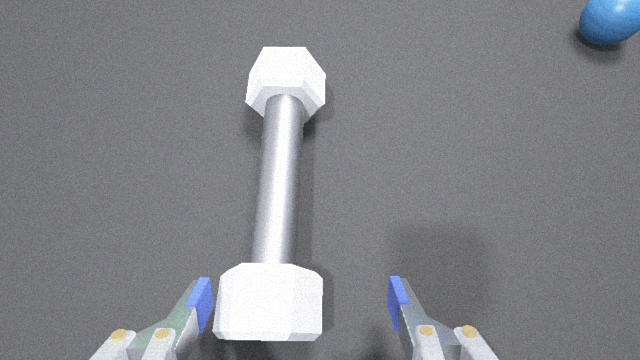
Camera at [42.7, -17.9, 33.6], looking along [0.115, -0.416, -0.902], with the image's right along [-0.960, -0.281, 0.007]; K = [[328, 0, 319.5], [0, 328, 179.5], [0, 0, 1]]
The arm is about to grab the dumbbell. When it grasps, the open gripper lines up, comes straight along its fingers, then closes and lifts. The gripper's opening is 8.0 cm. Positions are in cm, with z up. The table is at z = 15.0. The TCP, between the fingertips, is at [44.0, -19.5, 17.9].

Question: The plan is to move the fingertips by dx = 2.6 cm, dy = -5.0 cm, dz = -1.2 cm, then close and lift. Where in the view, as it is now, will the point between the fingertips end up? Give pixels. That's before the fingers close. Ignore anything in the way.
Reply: [285, 190]

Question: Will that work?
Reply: Yes

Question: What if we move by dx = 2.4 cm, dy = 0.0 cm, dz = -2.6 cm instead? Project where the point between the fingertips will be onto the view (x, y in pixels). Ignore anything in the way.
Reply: [258, 284]

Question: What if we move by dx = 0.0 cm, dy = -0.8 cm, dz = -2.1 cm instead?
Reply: [306, 280]

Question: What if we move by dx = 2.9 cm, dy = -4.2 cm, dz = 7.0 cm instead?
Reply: [244, 109]
